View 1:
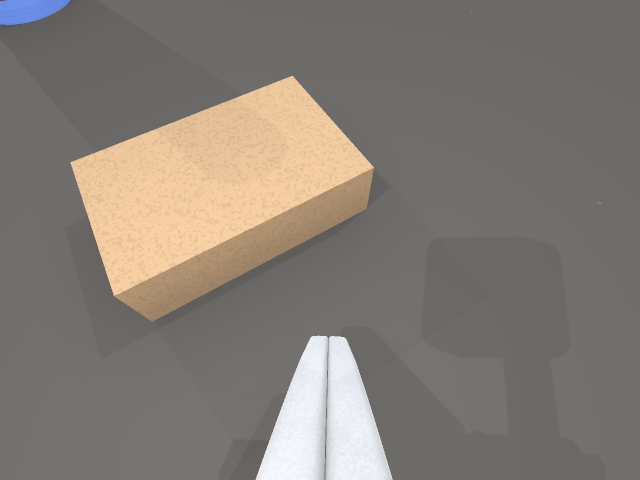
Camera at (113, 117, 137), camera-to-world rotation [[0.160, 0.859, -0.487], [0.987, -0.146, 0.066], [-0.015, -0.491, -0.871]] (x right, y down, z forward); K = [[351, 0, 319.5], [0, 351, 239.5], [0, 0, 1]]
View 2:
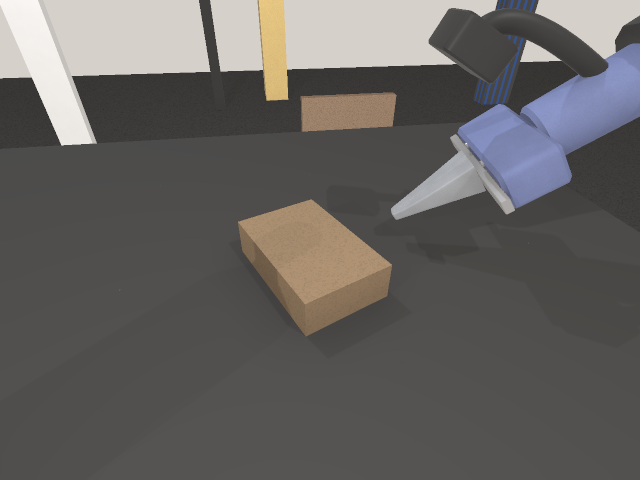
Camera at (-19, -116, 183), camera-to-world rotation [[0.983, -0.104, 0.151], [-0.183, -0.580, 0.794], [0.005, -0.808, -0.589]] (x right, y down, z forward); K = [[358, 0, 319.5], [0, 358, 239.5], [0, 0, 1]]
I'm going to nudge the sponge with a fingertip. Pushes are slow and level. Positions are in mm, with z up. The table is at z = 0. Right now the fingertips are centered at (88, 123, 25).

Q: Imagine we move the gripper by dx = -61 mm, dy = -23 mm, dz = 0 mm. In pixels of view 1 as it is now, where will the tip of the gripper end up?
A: (243, 199)

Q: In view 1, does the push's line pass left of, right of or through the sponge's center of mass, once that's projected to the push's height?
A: Through it

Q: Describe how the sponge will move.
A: It slides along with almost no turn.
